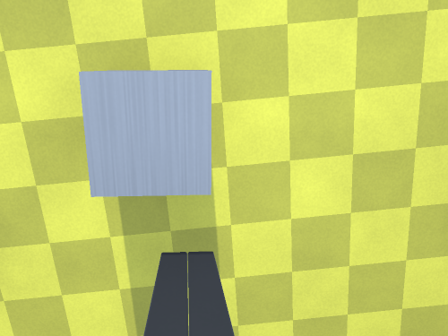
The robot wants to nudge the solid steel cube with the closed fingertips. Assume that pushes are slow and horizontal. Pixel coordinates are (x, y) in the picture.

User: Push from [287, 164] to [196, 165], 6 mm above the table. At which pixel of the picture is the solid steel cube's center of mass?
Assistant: [153, 126]

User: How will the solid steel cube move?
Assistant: It slides, and turns clockwise by about 10° (seen from above).
